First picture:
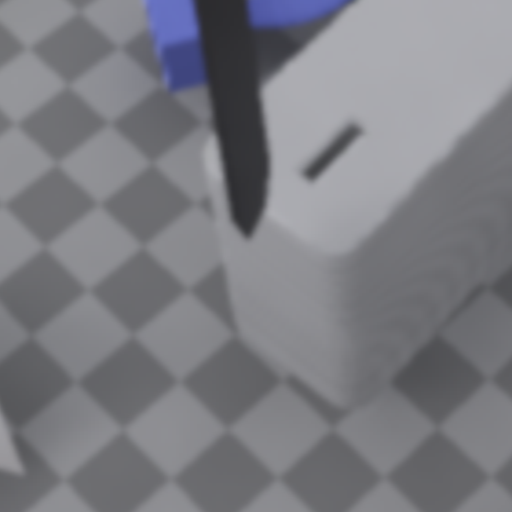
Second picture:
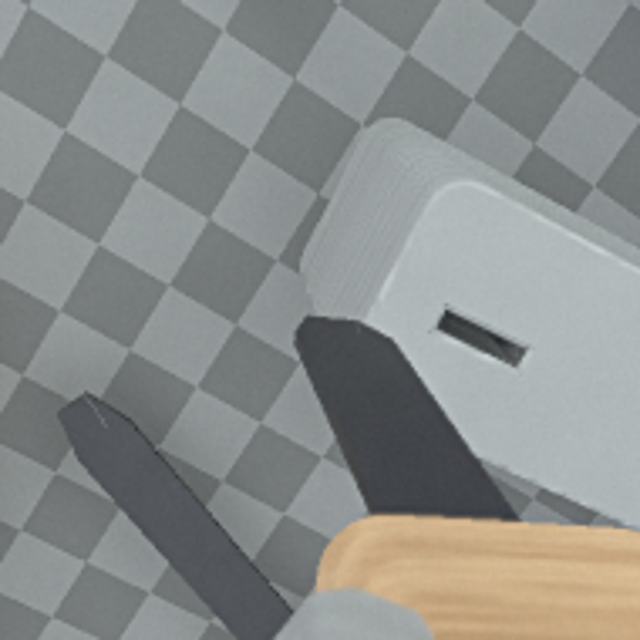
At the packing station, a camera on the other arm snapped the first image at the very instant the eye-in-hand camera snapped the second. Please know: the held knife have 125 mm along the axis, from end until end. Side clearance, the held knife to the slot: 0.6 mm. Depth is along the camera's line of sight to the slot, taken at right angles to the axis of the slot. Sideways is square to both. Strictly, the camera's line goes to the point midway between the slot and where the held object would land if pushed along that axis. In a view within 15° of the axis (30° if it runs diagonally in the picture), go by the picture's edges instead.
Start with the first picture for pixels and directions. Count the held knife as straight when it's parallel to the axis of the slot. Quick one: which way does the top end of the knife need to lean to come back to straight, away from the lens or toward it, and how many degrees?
Toward the lens, 2.1°
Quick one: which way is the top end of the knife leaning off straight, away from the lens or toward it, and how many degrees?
Away from the lens, 2.1°
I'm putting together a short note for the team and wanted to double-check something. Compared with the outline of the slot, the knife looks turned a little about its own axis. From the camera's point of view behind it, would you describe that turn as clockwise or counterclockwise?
Counterclockwise
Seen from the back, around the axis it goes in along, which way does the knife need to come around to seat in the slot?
Clockwise
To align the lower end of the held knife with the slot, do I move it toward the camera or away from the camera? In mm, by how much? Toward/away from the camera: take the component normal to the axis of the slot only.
Away, 16 mm
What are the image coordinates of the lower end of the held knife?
(256, 222)
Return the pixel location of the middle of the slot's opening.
(332, 149)
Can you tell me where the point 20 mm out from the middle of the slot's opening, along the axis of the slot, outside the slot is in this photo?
(325, 74)
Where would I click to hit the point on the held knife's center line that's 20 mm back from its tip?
(243, 141)
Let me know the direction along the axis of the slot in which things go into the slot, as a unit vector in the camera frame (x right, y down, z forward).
[-0.01, 0.62, 0.78]
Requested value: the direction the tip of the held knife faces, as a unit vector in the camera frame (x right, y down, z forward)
[0.00, 0.65, 0.76]
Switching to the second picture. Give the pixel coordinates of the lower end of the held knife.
(332, 321)
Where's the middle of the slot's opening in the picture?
(483, 341)
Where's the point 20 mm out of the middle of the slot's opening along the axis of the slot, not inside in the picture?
(525, 396)
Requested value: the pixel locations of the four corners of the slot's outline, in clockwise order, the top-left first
(447, 310), (529, 351), (517, 370), (436, 330)
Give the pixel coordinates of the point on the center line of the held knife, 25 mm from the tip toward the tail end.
(373, 393)
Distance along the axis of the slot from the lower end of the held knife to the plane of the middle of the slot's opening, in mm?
9 mm
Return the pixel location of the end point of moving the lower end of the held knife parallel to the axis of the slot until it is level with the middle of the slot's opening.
(322, 299)
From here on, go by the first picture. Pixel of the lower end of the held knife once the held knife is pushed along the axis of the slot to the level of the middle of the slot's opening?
(261, 254)
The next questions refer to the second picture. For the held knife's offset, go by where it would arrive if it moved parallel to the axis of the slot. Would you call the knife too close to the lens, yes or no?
Yes
